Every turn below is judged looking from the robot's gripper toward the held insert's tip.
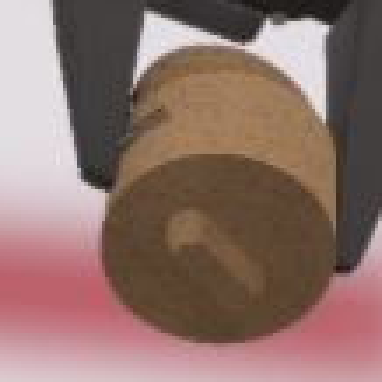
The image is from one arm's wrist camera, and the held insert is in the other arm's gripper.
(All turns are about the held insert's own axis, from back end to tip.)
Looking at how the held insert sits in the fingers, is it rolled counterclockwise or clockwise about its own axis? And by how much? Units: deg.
24° counterclockwise
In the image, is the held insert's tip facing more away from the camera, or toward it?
toward
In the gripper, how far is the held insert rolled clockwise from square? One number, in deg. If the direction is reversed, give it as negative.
-24
